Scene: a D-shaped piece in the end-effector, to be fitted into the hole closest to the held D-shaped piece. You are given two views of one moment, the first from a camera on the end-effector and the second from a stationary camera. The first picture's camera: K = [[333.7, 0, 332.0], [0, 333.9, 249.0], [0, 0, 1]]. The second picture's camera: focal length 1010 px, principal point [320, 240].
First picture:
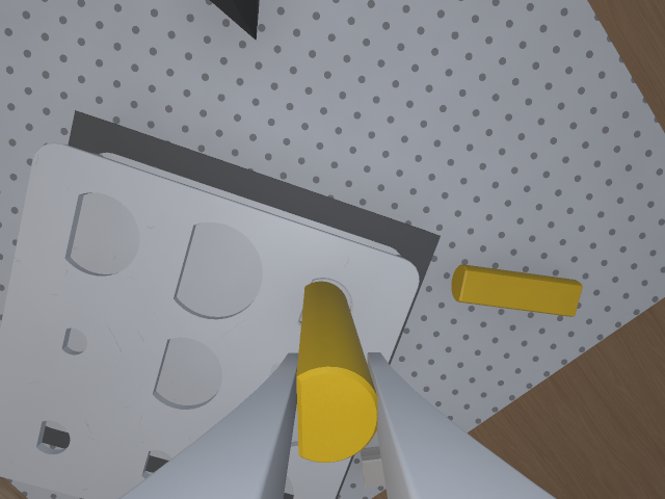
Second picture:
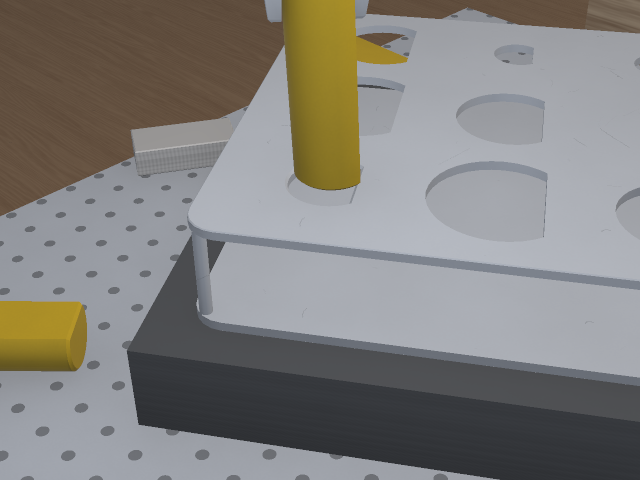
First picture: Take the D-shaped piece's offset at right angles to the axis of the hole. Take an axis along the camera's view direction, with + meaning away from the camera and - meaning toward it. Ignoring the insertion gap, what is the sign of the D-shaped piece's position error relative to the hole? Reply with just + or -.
-
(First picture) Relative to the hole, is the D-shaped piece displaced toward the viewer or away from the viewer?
Toward the viewer
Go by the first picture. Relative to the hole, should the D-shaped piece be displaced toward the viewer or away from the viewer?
Away from the viewer
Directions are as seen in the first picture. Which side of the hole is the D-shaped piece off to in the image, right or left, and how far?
Left, 1.2 mm
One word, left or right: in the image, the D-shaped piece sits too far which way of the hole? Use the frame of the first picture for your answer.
left
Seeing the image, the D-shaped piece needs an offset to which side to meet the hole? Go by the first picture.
The right
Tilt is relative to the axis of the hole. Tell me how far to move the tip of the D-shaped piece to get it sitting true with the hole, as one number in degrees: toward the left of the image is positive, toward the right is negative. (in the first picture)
-2°
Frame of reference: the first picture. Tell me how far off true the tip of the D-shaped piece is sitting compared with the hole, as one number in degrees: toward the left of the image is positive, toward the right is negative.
2°
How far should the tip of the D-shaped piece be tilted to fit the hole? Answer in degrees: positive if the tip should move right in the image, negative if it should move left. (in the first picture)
+2°
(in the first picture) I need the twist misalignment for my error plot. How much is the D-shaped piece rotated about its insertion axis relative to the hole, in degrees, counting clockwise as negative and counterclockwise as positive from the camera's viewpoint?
19°
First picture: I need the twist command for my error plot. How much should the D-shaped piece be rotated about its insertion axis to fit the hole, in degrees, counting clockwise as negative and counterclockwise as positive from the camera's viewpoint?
-19°
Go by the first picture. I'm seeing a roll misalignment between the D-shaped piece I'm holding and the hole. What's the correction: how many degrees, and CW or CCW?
19° CW
